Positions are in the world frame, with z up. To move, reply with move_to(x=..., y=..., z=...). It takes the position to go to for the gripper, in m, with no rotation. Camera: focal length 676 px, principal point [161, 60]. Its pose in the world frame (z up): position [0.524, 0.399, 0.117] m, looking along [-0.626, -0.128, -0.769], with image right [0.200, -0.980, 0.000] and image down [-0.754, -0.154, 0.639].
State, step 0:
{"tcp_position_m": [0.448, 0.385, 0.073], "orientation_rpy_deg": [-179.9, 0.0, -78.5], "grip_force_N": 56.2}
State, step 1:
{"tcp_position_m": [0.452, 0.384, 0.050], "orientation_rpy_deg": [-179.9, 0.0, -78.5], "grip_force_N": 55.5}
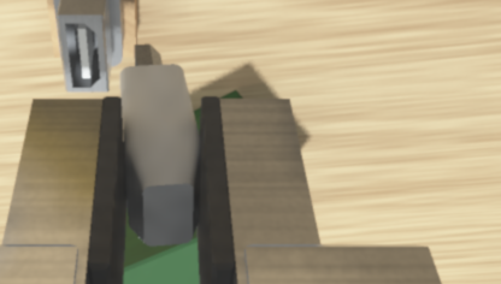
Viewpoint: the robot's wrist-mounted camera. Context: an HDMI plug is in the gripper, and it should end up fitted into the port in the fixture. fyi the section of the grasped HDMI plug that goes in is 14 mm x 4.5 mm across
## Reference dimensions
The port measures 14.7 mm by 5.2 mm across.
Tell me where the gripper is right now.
[0.452, 0.384, 0.050]

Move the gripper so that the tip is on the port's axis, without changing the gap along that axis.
move_to(x=0.453, y=0.396, z=0.050)
